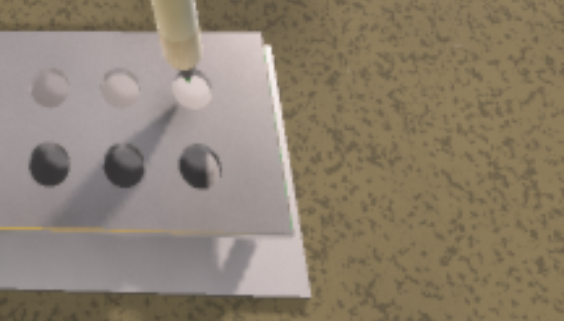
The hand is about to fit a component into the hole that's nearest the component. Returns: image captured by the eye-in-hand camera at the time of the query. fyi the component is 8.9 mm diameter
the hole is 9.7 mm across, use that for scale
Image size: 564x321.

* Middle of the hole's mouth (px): (192, 88)
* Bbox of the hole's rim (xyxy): [172, 68, 212, 109]
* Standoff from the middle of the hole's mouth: 0.52 cm
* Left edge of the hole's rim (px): (172, 82)
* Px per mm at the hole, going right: 4.3
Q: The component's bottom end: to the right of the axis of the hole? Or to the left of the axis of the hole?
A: Left
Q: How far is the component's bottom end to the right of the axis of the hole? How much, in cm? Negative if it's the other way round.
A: -0.12
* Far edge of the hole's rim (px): (196, 69)
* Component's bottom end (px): (188, 80)
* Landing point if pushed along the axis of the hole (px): (186, 88)
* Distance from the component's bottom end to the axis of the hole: 0.13 cm
